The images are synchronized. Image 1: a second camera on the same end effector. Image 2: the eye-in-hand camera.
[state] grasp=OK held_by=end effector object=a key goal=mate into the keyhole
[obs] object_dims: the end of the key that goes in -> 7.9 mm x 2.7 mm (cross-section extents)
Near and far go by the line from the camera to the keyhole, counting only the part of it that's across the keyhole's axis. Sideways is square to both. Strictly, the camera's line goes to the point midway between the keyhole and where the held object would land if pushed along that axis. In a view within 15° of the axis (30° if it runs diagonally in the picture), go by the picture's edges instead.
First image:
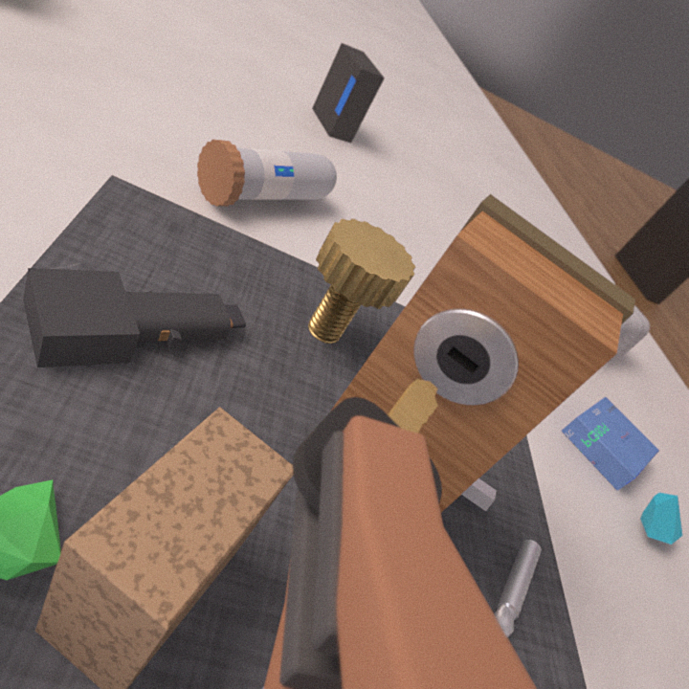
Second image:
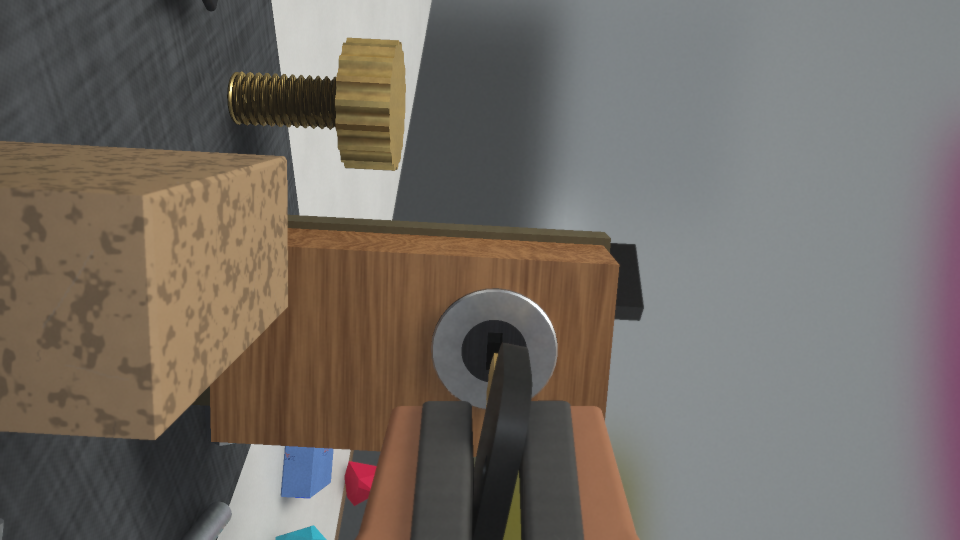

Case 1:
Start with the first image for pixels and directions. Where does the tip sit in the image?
(430, 388)

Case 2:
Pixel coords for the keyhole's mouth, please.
(463, 360)

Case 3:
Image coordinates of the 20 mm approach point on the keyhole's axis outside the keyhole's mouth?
(438, 399)

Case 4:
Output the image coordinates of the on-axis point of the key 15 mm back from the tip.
(406, 423)

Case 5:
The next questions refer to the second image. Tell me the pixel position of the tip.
(497, 369)

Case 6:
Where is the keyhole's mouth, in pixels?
(494, 351)

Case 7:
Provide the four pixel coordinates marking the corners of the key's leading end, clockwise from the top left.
(491, 361), (505, 364), (503, 376), (488, 373)

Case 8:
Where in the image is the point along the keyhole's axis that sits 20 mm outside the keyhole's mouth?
(494, 385)

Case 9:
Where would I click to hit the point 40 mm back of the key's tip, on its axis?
(498, 471)

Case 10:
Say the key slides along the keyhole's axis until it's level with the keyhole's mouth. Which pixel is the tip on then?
(496, 338)

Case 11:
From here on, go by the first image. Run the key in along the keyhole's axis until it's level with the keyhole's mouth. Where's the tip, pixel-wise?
(454, 351)

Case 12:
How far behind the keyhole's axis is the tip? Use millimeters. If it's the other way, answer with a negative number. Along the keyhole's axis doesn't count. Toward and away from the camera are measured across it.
-0.7

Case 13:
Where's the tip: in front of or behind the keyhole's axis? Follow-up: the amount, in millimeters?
In front, 0.7 mm

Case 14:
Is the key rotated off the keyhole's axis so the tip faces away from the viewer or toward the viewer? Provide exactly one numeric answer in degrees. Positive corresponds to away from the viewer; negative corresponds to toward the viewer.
0.0

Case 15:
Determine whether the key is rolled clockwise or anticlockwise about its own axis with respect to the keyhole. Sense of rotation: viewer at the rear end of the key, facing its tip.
Clockwise

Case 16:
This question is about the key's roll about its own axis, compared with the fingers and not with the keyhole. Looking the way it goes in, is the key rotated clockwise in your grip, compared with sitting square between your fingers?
Yes

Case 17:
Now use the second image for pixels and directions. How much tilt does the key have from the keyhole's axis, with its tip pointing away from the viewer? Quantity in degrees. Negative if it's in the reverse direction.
0.0
